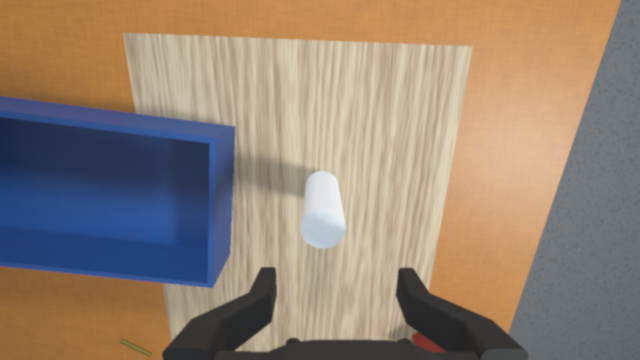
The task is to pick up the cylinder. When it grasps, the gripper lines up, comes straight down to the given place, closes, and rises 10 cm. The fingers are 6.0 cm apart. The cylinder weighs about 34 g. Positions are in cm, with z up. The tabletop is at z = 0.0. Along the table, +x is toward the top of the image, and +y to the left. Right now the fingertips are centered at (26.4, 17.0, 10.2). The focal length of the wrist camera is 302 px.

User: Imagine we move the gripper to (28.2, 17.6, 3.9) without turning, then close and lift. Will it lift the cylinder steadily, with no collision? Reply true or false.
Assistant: true
